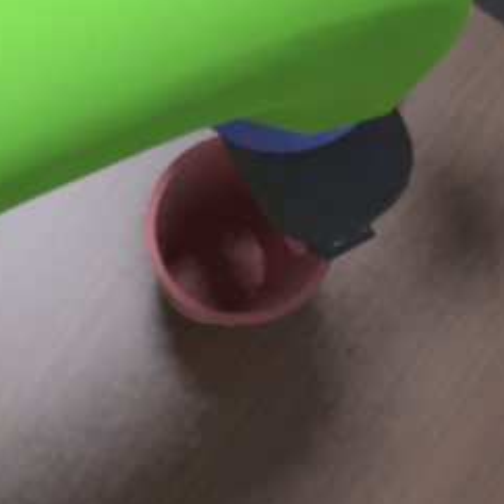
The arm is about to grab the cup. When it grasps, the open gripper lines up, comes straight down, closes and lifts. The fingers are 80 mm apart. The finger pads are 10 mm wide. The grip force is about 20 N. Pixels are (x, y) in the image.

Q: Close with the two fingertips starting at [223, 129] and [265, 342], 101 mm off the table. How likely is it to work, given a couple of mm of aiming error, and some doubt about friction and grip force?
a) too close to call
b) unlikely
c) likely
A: c
